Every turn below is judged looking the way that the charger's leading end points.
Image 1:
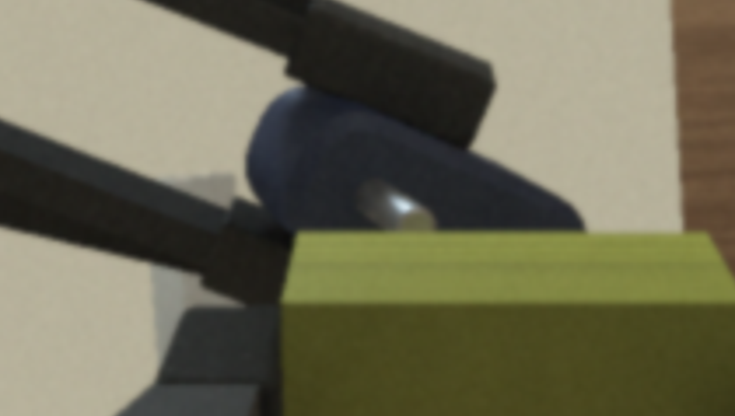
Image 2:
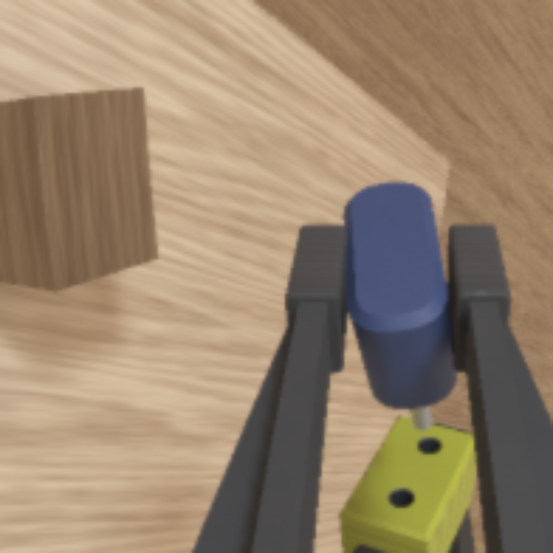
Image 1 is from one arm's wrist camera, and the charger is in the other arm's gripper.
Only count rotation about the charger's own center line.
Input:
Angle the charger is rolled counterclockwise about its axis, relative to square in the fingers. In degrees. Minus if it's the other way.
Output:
4
